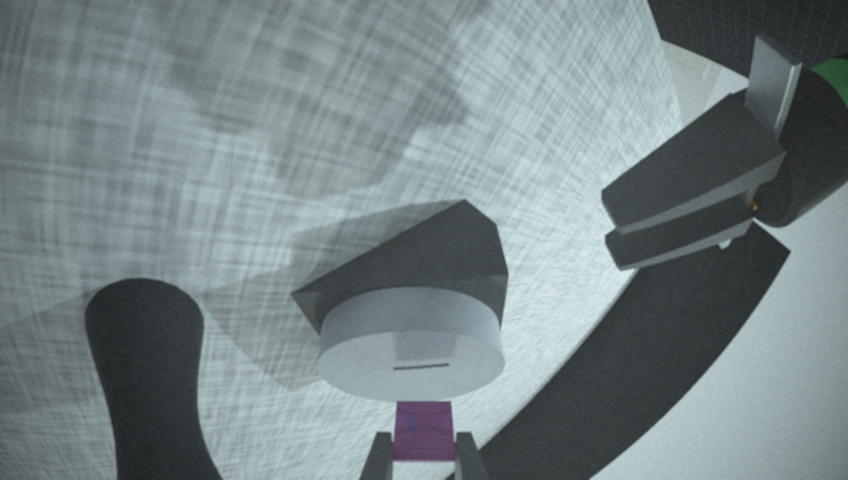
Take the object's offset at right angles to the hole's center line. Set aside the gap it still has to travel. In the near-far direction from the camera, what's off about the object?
It's too far from the camera.
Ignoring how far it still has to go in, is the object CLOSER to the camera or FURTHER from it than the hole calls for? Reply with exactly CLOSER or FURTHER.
FURTHER
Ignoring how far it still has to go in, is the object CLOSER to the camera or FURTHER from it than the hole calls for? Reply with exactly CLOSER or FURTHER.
FURTHER
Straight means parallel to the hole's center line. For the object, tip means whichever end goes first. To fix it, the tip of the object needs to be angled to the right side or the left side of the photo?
It needs to be angled to the left side.
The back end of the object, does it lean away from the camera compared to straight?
No
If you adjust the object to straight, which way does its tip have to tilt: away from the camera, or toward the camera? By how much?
Toward the camera, 26 degrees
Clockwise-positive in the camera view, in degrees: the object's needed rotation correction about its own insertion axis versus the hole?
-6°
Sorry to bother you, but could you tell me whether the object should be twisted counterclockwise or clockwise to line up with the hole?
Counterclockwise
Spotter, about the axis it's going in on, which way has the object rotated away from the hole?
Clockwise
